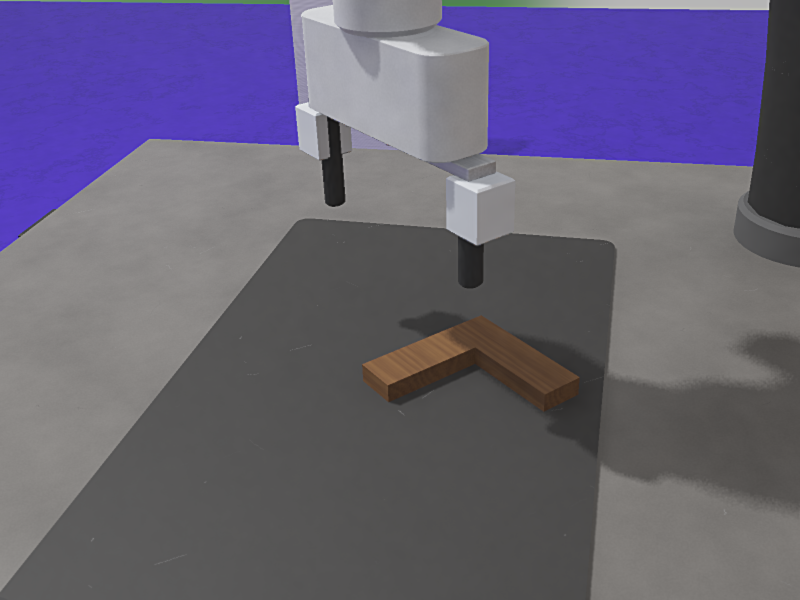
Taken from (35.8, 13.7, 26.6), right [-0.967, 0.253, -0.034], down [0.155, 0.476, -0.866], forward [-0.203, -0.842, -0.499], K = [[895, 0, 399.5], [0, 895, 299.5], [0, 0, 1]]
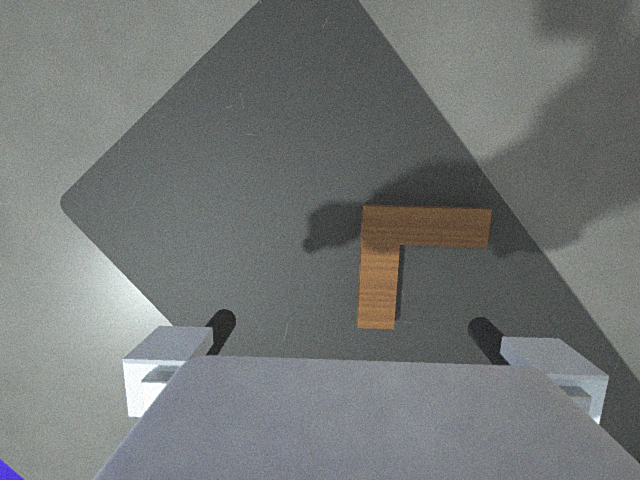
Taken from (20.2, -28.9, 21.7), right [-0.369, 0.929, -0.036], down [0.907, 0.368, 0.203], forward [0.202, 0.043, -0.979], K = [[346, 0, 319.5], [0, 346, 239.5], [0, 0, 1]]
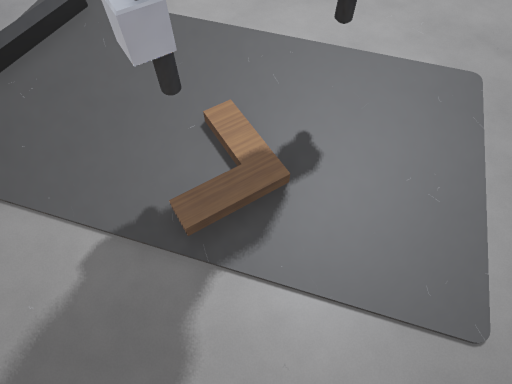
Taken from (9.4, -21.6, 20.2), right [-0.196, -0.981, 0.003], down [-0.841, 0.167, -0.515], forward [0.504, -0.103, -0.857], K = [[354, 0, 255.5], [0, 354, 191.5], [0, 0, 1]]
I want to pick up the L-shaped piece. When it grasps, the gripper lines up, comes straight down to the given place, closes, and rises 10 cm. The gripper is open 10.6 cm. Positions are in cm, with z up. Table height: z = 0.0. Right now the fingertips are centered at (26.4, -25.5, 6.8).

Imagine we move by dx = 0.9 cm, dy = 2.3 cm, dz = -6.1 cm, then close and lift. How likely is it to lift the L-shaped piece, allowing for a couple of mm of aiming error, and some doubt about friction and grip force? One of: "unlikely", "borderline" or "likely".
borderline

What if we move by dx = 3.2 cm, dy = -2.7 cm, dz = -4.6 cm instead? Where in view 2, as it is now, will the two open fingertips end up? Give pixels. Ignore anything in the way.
(198, 317) and (371, 322)

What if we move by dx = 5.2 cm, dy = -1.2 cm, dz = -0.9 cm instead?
(189, 389) and (393, 397)

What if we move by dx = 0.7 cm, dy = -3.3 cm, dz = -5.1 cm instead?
(205, 274) and (379, 279)

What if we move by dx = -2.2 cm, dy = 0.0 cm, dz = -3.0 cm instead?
(265, 260) and (463, 265)

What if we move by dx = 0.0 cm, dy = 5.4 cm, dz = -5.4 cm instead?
(341, 313) and (513, 318)

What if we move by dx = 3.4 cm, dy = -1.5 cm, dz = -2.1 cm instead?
(201, 345) and (396, 352)

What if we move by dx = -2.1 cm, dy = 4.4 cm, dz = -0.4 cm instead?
(340, 311) and (570, 318)
